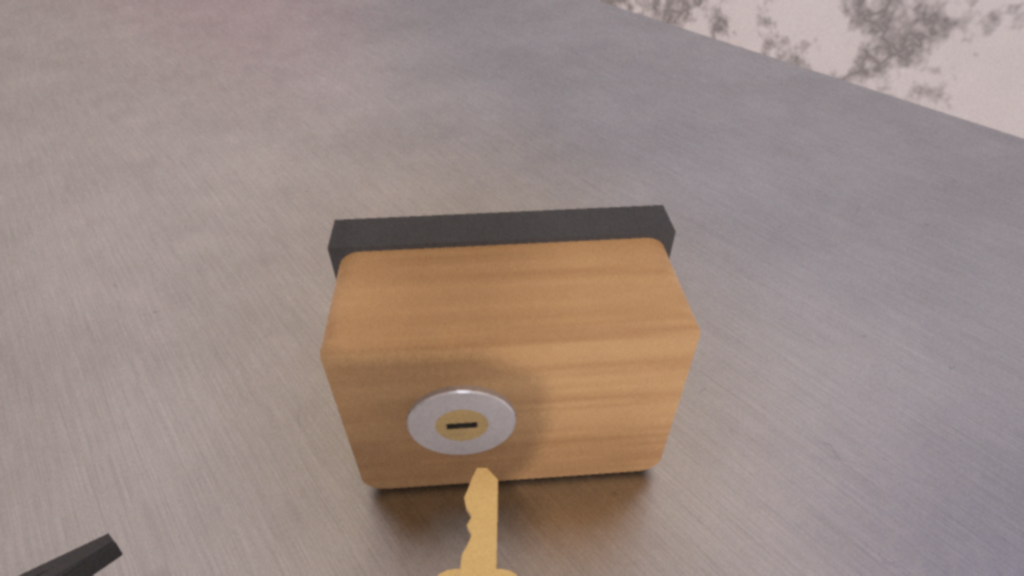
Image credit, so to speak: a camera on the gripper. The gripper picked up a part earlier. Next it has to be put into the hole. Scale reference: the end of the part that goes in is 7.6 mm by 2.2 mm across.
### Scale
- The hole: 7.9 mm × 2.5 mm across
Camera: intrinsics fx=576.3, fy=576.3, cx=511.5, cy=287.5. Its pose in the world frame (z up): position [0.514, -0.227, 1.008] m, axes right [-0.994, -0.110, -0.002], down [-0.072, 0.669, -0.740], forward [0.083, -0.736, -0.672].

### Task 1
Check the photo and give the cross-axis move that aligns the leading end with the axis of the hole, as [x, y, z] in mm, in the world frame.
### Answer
[4.6, 0.9, -0.7]
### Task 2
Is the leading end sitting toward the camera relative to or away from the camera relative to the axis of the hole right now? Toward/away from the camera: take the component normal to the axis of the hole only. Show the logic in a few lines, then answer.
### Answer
Leading end at (482, 470), hole at (461, 425)
Gap along the axis ≈ 13.3 mm
Pushed straight in, it lands at (480, 422)
Its miss has a component of 1.9 px toward the camera
Scale that way ≈ 2.29 px/mm
Offset = 1.9 / 2.29 = 0.8 mm
Answer: Toward
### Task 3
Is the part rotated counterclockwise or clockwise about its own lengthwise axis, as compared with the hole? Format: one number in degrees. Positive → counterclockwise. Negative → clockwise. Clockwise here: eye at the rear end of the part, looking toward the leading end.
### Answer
0
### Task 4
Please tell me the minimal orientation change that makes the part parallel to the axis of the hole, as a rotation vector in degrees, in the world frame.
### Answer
[3, 1, 4]
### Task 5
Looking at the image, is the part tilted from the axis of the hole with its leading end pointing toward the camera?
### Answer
Yes
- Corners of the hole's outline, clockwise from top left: (446, 423), (477, 421), (477, 427), (446, 429)
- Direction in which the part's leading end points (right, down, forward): [0.00, -0.71, 0.70]
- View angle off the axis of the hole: 55°
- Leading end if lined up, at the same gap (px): (462, 472)
